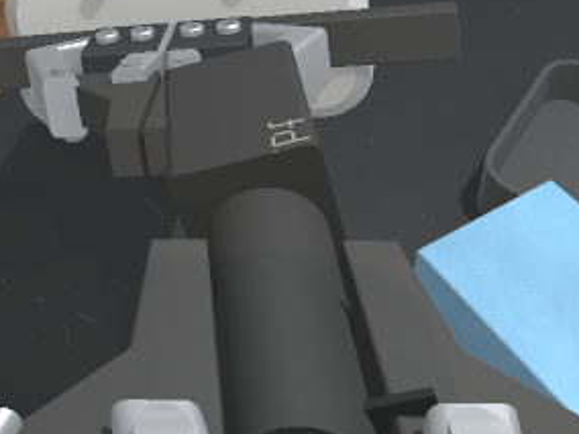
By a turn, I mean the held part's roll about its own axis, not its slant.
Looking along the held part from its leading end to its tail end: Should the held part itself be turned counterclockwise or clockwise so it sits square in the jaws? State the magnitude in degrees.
Counterclockwise, 18°
